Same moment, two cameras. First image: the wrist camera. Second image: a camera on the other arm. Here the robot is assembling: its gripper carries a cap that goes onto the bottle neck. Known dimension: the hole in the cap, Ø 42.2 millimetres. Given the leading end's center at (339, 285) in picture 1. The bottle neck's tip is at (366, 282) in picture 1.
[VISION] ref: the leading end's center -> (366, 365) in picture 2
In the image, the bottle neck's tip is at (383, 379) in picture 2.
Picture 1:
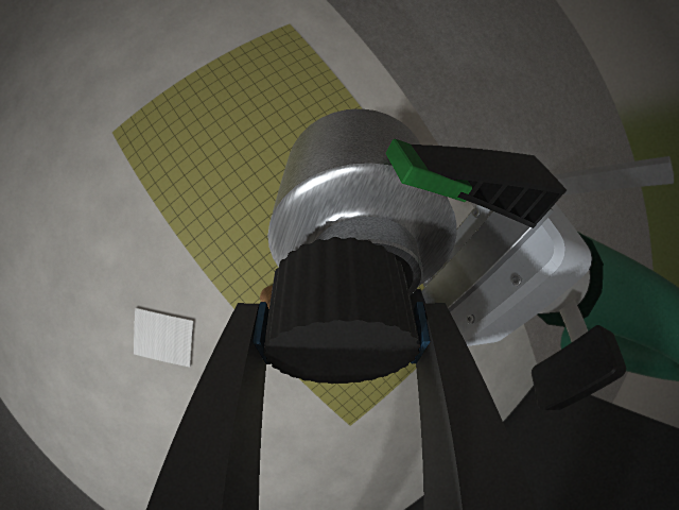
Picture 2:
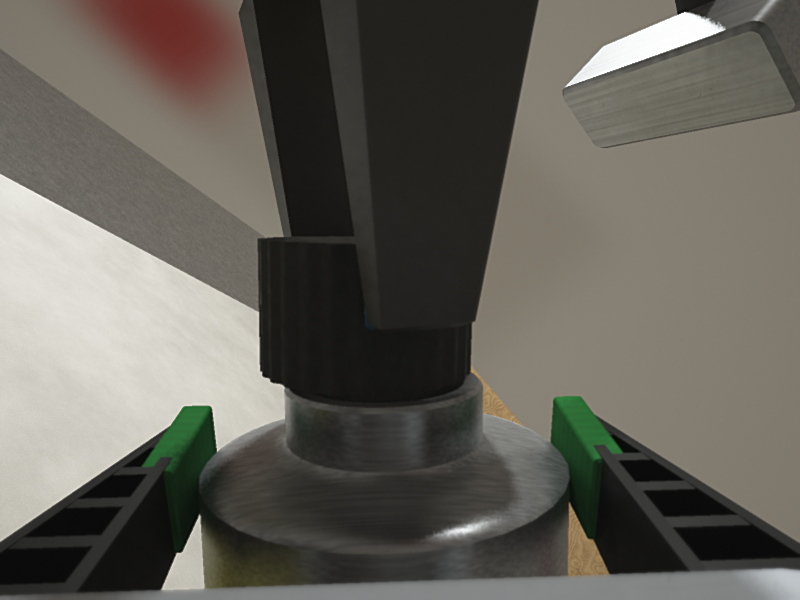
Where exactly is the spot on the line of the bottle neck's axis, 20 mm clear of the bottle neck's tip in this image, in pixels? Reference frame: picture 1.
(369, 332)
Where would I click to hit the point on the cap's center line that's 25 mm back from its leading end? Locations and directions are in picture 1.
(341, 349)
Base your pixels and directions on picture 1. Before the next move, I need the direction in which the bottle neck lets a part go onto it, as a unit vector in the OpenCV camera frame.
[0.00, -0.73, 0.68]
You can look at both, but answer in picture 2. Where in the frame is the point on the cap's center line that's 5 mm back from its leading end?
(366, 344)
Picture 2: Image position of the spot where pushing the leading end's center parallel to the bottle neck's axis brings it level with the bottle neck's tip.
(366, 370)
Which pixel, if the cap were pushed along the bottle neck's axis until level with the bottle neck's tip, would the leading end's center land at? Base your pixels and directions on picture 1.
(339, 283)
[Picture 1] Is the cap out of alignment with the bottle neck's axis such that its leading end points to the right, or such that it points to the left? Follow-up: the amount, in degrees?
left, 2°
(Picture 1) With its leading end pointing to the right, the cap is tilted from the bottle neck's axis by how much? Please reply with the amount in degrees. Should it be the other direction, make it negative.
-2
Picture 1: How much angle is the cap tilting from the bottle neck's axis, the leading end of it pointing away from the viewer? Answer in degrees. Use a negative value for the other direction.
1
